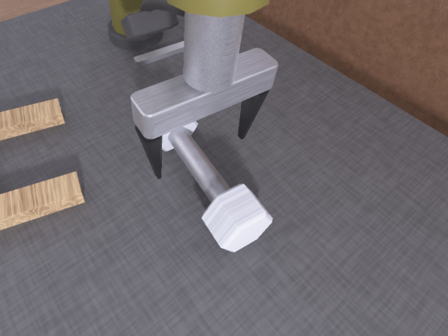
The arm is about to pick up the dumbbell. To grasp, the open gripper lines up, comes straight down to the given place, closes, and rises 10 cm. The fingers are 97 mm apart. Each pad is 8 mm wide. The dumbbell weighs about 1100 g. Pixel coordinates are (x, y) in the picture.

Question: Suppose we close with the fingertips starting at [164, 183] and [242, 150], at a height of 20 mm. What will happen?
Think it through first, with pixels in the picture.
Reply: Way in: clear.
The fingers overlap it by 17 mm from their tips.
Width at the pads: 23 mm
Once gripped, the pads press on it head-on.
Weight: about 1100 g
Center of mass: [199, 165], 1 mm horizontally from the middle of where it's gripped
The pads can hold that.
Answer: It's held firmly, and lifts cleanly.
